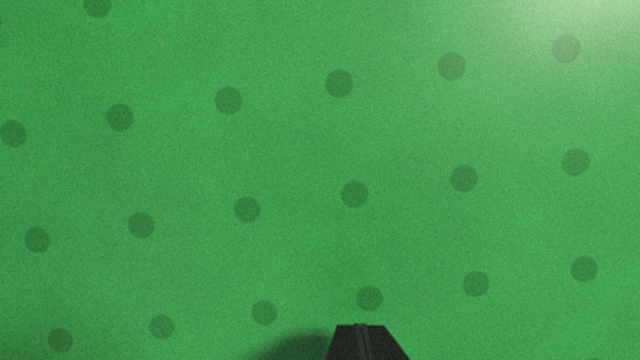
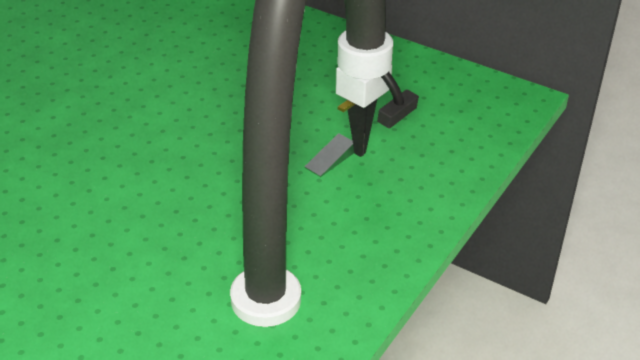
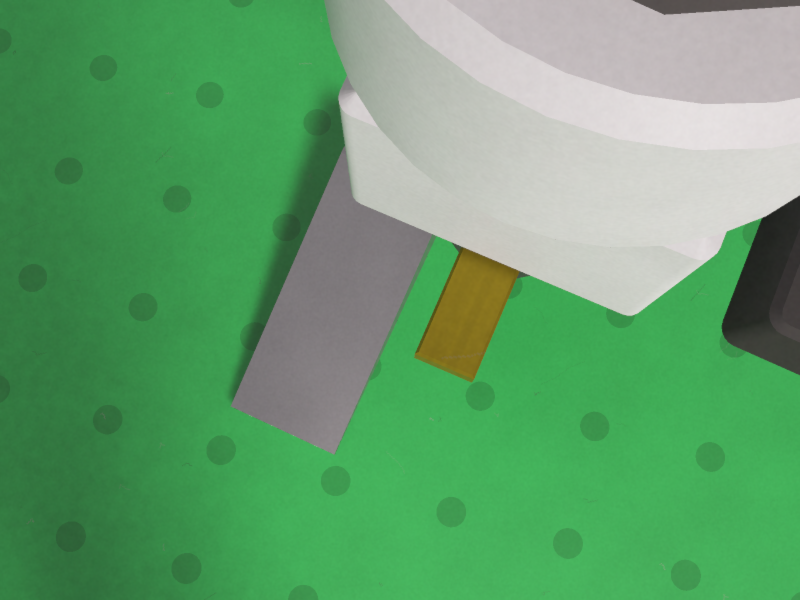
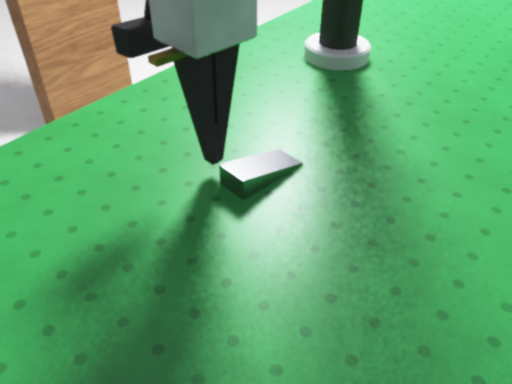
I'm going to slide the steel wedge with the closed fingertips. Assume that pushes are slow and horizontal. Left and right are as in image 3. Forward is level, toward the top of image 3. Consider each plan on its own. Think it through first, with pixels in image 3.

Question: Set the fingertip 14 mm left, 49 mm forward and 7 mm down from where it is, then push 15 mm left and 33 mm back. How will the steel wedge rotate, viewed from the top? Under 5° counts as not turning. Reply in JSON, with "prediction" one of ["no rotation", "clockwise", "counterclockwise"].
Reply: Center of mass: (354, 273)
Path: (442, 95) to (390, 203)
The line of the push goes through the center of mass.
That leaves almost no lever to turn it.
Answer: {"prediction": "no rotation"}

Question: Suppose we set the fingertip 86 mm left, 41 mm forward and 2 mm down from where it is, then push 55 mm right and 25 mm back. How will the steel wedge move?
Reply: Center of mass: (354, 273)
Path: (195, 116) to (386, 201)
Looking along the push, its line passes 22 mm left of the center of mass.
Pushing on the left turns it clockwise.
Answer: It slides, and turns clockwise by about 25° (seen from above).

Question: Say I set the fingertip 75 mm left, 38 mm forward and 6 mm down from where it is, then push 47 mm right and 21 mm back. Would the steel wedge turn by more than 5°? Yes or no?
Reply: Center of mass: (354, 273)
Path: (232, 129) to (392, 200)
Looking along the push, its line passes 24 mm left of the center of mass.
Pushing on the left turns it clockwise.
Answer: Yes

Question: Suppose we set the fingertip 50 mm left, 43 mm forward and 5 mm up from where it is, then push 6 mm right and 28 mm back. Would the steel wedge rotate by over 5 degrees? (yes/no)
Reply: Center of mass: (354, 273)
Path: (316, 100) to (338, 197)
The line of the push goes through the center of mass.
The fingertip meets that side 53° from head-on, so it slides along it, and the force ends up left of the center of mass.
That turns it clockwise.
Answer: yes
